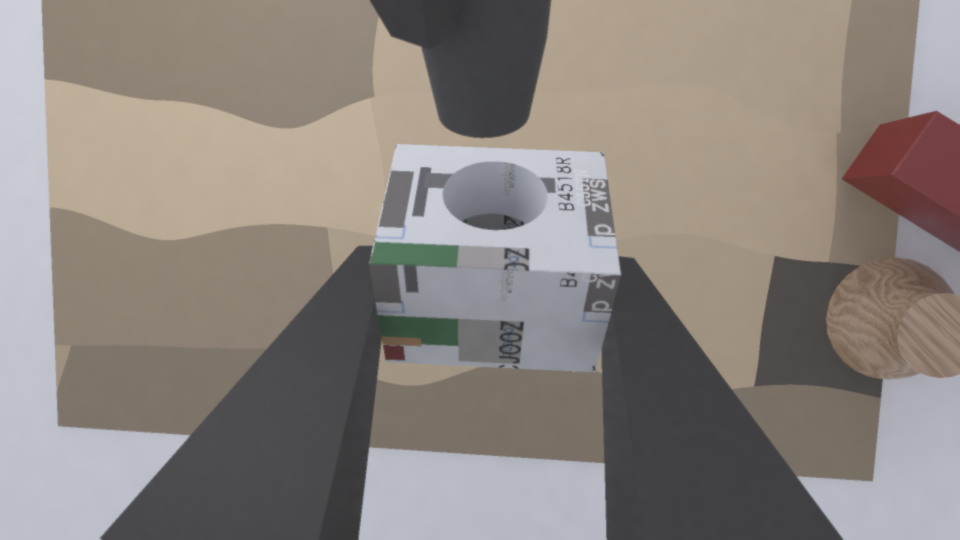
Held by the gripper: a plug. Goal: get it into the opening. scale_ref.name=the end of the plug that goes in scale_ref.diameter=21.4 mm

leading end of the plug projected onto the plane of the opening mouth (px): (482, 199)
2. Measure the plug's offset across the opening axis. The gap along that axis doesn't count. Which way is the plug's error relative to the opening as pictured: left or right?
Left
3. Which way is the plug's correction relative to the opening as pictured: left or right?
Right
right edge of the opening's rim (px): (547, 195)
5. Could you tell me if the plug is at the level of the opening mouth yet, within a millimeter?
no
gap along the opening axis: 20.9 mm
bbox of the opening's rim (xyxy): [442, 161, 547, 230]
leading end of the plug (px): (483, 112)
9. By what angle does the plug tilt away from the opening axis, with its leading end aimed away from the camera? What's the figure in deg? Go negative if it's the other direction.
-2.8
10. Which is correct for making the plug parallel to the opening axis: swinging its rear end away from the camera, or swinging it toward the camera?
toward
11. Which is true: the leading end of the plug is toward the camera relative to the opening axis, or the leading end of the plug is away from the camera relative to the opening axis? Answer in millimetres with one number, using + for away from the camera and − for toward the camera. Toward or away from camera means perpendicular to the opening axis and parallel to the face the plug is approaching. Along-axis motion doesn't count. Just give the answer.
-2.0
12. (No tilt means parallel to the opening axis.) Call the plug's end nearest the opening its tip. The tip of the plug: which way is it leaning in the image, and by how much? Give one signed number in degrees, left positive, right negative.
-1.6°
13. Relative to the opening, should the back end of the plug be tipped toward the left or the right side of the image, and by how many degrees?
Toward the right side, 1.6 degrees
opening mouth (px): (495, 193)
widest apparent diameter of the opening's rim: 105 px
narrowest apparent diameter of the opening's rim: 69 px
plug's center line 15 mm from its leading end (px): (483, 32)
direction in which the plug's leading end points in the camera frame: [0.01, 0.71, 0.70]
